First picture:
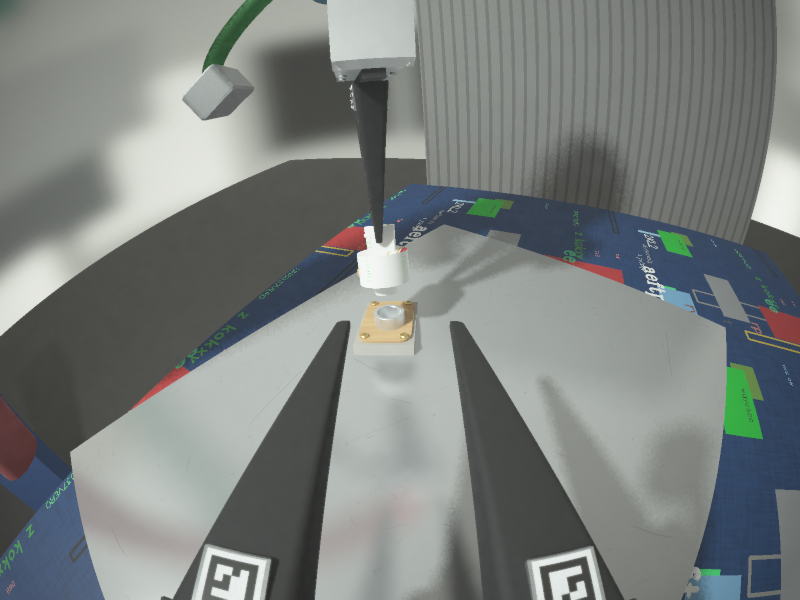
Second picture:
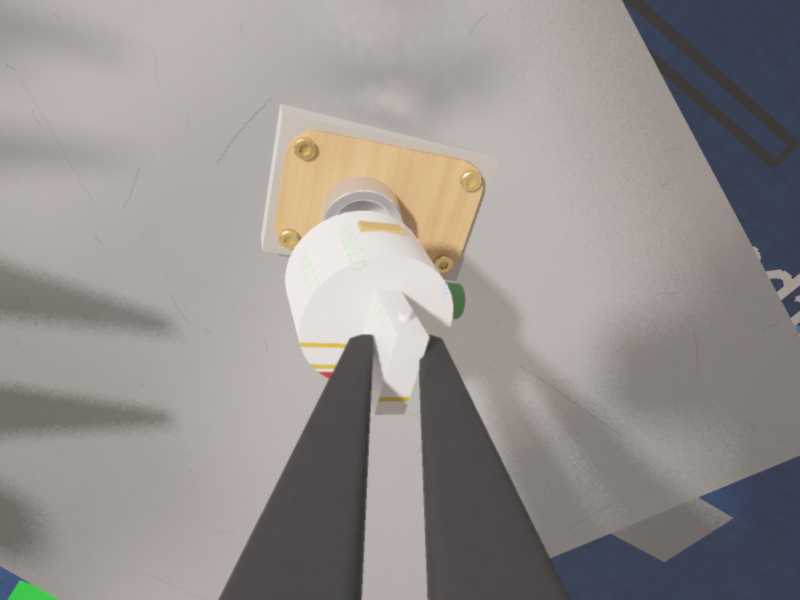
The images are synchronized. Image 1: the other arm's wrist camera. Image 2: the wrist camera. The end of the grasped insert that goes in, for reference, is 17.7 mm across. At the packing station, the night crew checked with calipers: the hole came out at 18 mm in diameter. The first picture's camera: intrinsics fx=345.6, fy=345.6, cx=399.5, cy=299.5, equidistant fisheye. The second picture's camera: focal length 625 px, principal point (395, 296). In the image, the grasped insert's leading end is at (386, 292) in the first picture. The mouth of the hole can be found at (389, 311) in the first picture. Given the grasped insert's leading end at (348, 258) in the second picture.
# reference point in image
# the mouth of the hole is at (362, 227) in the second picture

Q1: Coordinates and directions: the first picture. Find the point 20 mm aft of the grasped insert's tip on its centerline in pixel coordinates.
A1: (383, 268)
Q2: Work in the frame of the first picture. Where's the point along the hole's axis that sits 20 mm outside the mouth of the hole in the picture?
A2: (387, 289)
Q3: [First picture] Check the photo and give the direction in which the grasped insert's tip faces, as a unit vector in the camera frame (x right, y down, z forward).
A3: [0.09, 0.95, 0.31]
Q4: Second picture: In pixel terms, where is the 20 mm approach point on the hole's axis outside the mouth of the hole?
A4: (366, 260)
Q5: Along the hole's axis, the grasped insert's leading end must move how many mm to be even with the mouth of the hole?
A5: 20.0 mm
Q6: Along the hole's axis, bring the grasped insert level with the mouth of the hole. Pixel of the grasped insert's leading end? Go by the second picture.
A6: (346, 225)
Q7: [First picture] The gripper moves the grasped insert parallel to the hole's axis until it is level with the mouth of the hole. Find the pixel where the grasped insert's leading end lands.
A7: (388, 314)
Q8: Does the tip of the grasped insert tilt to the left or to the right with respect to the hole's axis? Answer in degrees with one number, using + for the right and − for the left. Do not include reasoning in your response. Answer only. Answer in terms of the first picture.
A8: +1
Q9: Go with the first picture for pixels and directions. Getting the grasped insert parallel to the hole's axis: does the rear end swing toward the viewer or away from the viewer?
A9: Toward
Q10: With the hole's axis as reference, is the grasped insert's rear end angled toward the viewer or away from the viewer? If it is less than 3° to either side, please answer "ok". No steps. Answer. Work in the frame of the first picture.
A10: Away
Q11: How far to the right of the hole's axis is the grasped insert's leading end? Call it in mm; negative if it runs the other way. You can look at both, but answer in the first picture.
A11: -0.7
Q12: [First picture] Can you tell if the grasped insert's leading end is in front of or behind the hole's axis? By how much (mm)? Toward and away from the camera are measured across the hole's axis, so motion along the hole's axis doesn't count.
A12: 5.2 mm in front
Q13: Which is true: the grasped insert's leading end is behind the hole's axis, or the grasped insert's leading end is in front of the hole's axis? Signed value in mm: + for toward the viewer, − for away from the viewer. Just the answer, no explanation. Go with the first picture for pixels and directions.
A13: +5.2
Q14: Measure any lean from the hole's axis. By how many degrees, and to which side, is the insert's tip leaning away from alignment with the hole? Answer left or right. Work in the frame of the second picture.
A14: 10 degrees, left
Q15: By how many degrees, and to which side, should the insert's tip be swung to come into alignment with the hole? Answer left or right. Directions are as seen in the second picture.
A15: 10 degrees, right
